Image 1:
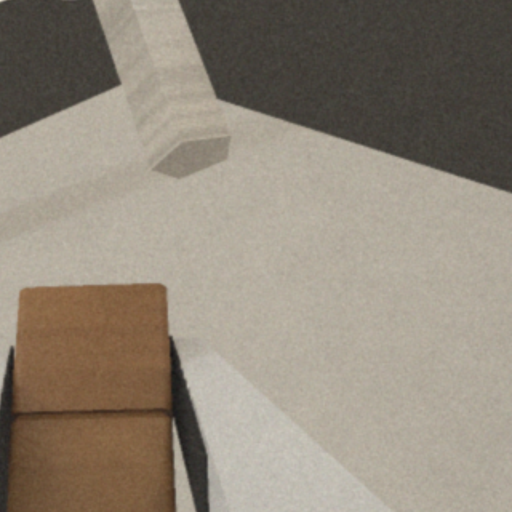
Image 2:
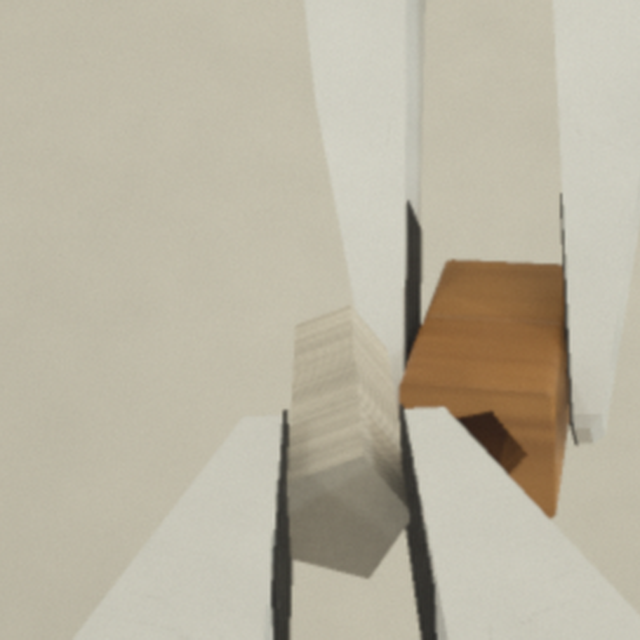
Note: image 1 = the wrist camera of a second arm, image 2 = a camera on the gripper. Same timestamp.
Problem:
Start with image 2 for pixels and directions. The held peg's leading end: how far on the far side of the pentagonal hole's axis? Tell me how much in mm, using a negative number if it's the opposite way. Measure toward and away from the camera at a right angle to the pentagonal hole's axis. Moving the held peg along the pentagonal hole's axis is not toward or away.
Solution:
-18.4
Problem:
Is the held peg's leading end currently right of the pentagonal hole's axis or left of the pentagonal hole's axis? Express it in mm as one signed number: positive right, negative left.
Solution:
-25.5
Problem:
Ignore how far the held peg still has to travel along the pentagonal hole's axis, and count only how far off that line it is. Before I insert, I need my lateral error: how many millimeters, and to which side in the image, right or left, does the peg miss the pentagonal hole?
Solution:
25.5 mm, left
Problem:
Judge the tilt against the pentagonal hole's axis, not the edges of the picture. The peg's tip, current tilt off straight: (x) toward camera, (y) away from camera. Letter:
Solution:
y
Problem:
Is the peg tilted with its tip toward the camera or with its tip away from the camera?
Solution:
It's tilted 15° with its tip away from the camera.
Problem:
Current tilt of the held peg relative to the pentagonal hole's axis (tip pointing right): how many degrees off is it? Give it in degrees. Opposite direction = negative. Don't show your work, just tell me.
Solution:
-11
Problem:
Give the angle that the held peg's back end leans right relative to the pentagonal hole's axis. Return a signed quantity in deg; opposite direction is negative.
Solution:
11
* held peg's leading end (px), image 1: (194, 157)
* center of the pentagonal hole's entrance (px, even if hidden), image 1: (97, 315)
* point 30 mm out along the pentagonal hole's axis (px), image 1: (98, 177)
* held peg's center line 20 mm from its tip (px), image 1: (158, 59)
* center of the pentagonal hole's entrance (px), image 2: (477, 451)
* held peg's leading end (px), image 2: (337, 351)
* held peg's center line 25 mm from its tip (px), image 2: (340, 415)
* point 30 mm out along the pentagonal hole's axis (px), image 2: (447, 572)
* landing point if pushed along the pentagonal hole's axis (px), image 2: (360, 303)
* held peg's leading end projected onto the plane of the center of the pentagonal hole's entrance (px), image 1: (199, 238)
